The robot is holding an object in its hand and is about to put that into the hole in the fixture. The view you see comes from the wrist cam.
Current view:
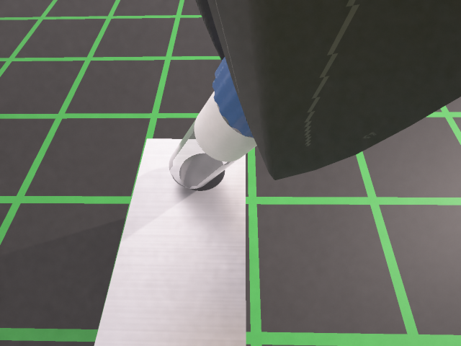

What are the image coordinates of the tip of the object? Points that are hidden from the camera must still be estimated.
[190, 167]
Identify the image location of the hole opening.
[202, 171]
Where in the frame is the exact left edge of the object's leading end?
[170, 170]
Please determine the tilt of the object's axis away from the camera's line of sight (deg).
24
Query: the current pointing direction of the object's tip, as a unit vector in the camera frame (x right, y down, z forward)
[-0.40, 0.29, 0.87]
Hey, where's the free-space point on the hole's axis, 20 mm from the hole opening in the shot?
[193, 125]
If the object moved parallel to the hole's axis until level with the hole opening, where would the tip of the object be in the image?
[191, 173]
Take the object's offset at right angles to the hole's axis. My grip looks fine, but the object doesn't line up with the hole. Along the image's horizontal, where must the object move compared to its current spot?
To the right of it.
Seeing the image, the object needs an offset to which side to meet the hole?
The right
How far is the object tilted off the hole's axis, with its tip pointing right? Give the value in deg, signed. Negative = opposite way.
-20
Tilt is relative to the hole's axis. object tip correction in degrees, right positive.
20
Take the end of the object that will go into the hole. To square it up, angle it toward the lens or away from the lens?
Toward the lens
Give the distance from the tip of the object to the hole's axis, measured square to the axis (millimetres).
3.2
